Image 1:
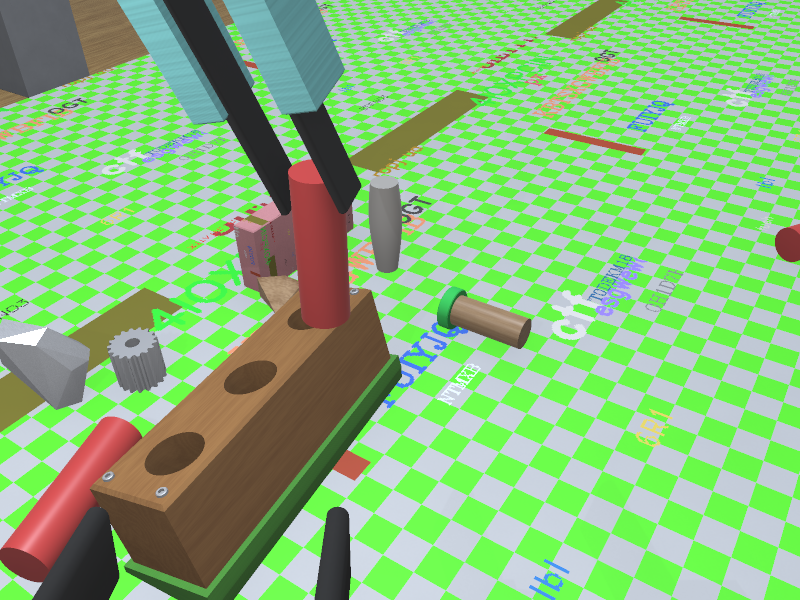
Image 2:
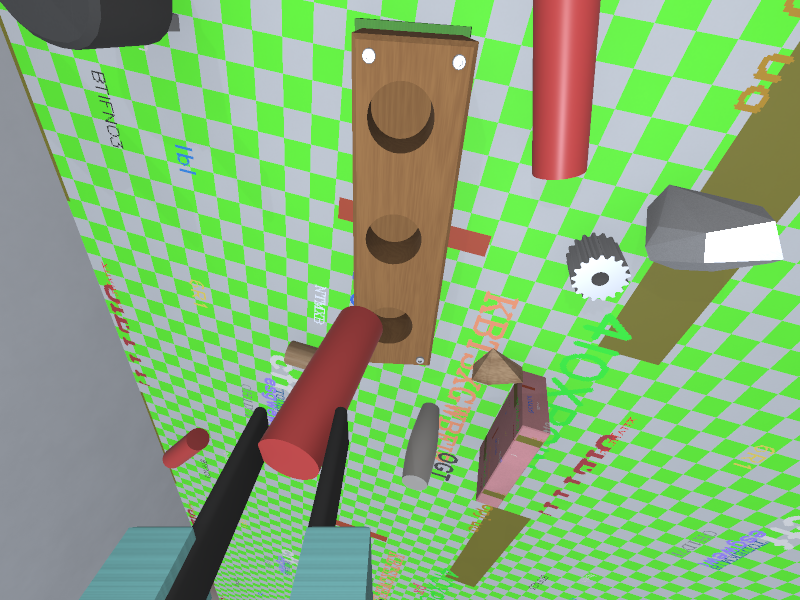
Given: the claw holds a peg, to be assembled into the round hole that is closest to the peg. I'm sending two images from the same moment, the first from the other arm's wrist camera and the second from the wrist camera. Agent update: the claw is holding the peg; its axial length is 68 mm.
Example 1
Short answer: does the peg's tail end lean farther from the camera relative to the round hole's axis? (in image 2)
yes

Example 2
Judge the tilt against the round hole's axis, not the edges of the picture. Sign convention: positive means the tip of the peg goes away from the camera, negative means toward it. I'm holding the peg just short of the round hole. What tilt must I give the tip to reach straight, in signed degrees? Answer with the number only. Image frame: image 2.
2

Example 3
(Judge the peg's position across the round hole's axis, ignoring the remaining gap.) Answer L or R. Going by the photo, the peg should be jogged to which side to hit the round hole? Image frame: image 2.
R

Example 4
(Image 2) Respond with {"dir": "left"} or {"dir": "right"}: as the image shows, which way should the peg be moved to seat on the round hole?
{"dir": "right"}

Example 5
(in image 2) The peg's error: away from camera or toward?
Toward the camera.

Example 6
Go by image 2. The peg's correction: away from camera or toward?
Away from the camera.

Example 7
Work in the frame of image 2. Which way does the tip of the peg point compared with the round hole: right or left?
Right

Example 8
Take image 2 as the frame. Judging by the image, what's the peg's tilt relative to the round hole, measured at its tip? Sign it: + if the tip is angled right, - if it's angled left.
15°
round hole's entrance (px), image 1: (311, 315)
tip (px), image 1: (326, 313)
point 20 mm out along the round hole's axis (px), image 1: (298, 277)
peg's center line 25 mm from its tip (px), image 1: (322, 265)
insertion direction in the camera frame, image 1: [0.23, 0.84, 0.49]
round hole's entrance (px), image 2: (388, 326)
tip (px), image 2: (360, 324)
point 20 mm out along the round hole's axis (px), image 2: (387, 356)
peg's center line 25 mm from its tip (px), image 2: (339, 363)
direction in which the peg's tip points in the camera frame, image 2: [0.26, -0.57, 0.78]
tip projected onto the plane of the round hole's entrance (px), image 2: (361, 317)
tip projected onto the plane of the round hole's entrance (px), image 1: (329, 323)

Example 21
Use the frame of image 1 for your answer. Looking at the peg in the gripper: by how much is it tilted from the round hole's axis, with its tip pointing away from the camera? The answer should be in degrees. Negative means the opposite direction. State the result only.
9

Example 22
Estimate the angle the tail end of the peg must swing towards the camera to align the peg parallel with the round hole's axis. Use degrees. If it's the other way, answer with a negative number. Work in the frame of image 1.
-9
